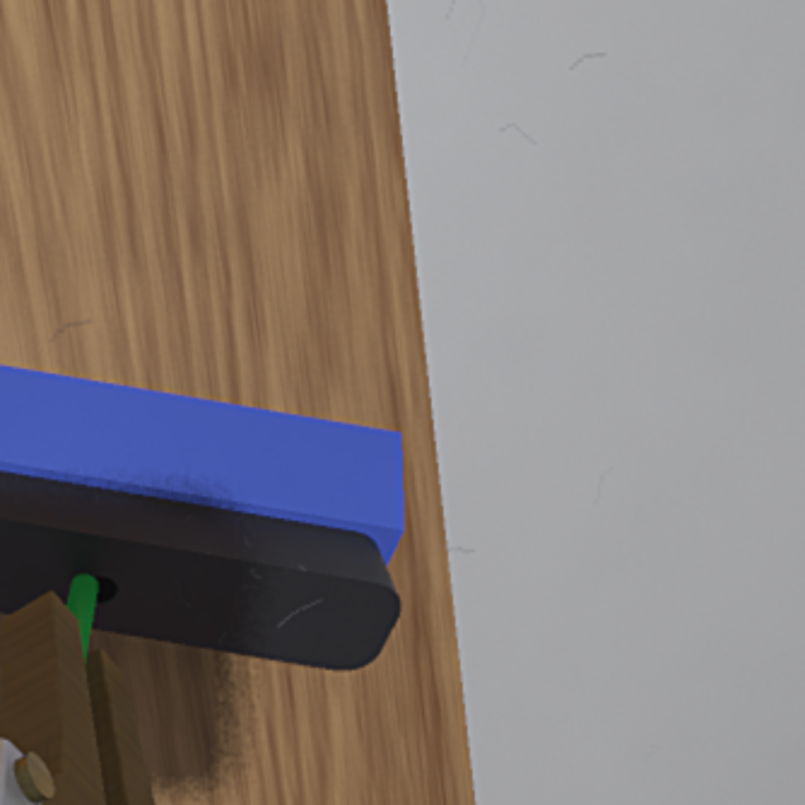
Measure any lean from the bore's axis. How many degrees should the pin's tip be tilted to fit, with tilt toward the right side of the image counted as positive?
-5°
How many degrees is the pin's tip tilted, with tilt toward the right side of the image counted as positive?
5°
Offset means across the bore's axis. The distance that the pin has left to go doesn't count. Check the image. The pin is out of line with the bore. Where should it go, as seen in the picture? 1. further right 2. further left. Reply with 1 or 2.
1
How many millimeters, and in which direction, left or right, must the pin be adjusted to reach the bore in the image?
2.7 mm, right
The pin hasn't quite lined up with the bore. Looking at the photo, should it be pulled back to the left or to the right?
It should be pulled back to the right.
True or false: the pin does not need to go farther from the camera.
False
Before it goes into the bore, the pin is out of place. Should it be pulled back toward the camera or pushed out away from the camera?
Pushed out
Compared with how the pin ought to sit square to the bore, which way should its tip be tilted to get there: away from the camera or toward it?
Toward it
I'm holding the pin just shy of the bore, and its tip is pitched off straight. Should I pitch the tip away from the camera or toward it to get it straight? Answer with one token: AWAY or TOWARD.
TOWARD
